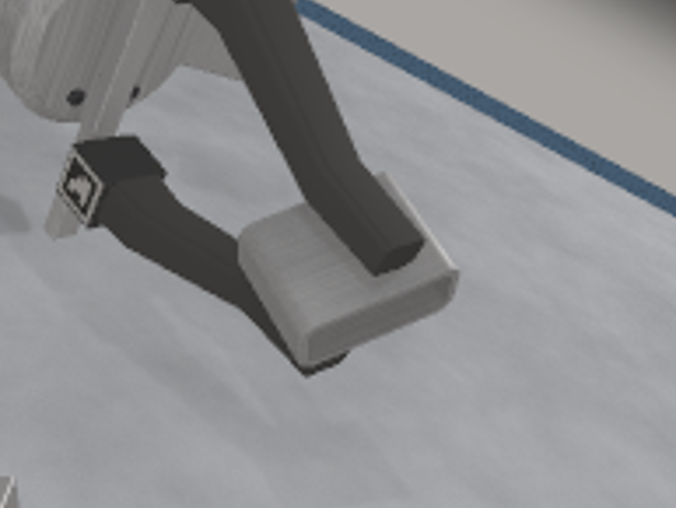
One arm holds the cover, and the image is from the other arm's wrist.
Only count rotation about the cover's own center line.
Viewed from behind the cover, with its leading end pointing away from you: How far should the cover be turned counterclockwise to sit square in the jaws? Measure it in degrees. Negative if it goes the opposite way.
+27
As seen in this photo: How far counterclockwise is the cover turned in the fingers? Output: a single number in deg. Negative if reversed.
+27
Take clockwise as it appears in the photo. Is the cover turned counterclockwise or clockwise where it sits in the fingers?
counterclockwise
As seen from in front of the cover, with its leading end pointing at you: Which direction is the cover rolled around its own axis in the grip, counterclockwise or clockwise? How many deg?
27° counterclockwise
